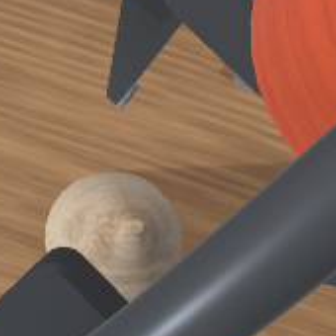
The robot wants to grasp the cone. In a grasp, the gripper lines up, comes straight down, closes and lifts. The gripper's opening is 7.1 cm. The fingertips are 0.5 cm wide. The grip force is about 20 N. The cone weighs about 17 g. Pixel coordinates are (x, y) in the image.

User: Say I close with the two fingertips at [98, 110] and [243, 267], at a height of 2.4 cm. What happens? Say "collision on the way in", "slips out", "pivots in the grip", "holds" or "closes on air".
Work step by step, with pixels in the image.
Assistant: Way in: clear.
Between the pads: nothing. They close 0.7 cm to the side of it.
Answer: closes on air
